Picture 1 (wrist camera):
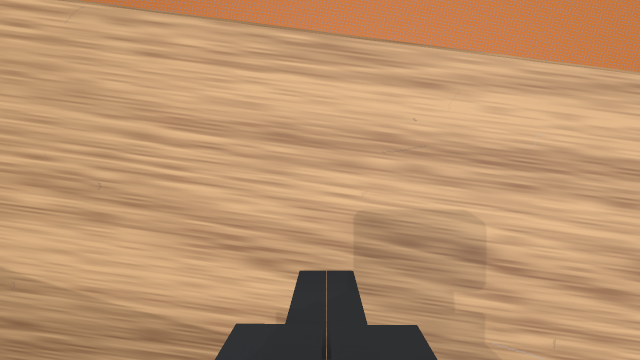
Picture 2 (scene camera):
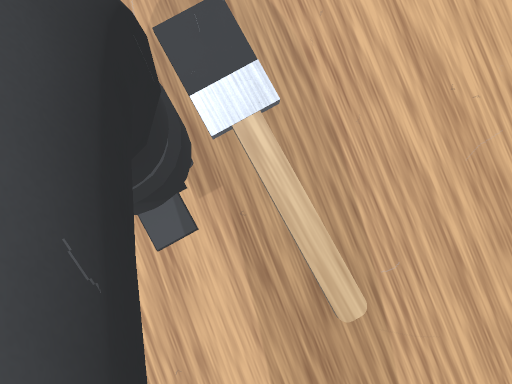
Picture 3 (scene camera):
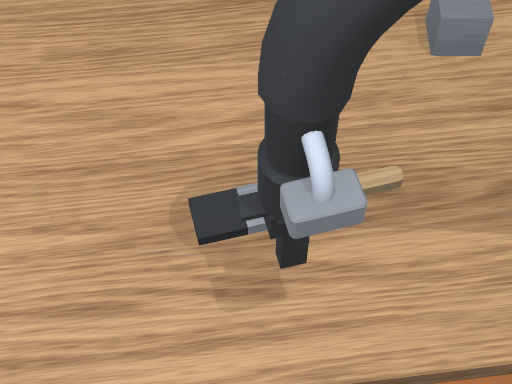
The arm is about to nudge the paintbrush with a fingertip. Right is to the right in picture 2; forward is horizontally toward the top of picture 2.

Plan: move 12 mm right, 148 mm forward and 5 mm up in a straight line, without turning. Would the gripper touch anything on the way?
Yes.
